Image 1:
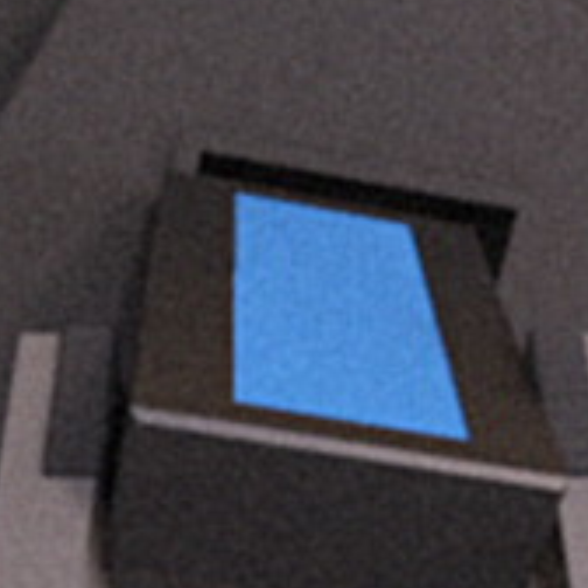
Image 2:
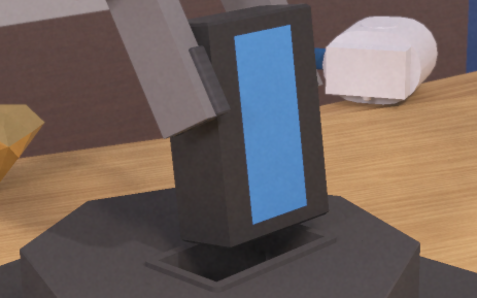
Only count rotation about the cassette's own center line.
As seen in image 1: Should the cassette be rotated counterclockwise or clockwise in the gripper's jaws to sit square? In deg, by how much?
counterclockwise, 12 deg
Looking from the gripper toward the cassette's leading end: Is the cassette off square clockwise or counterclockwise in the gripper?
clockwise
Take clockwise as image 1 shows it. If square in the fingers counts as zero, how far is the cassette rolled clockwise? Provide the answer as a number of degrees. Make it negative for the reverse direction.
12
